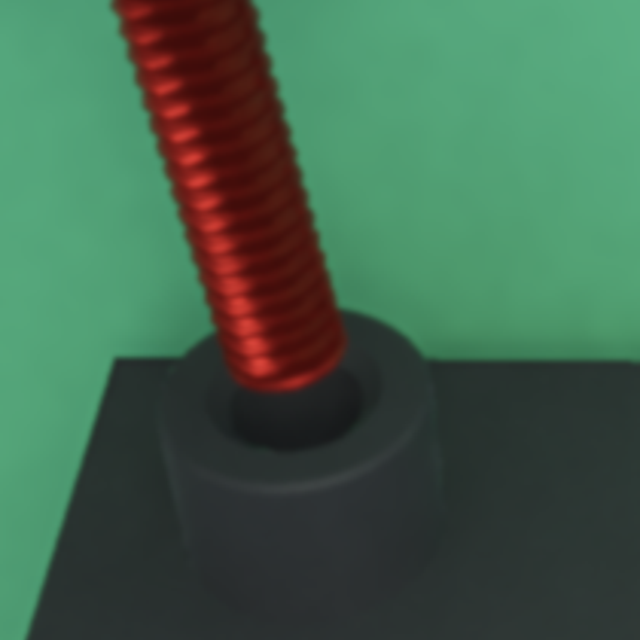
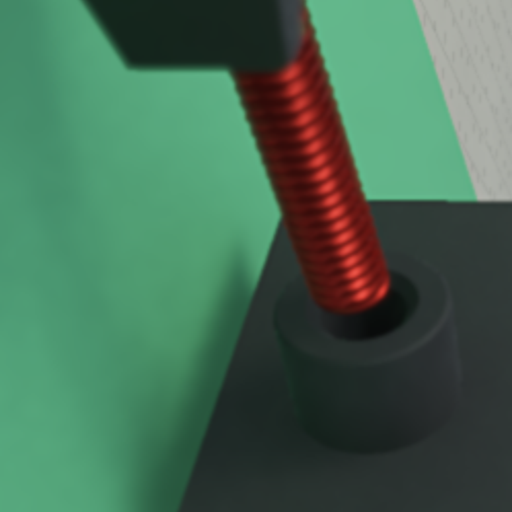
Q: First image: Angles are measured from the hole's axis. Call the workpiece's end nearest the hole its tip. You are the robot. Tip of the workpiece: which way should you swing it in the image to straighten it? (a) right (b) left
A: b

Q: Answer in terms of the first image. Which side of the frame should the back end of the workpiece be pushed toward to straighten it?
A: Right

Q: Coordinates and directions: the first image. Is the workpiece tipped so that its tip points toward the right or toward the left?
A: Its tip points toward the right.

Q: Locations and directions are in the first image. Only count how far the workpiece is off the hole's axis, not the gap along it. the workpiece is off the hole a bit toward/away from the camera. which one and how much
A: away, 1 mm

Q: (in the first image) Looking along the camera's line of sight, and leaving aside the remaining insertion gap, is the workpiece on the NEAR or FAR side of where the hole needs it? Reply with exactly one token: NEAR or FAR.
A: FAR

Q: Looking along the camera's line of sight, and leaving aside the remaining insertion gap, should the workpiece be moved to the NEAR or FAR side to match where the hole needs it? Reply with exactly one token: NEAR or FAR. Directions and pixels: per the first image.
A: NEAR

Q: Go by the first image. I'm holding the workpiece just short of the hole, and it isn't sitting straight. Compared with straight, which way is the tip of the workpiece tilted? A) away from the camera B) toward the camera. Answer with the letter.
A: B

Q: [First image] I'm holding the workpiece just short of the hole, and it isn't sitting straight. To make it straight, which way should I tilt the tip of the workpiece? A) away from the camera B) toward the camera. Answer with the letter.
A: A
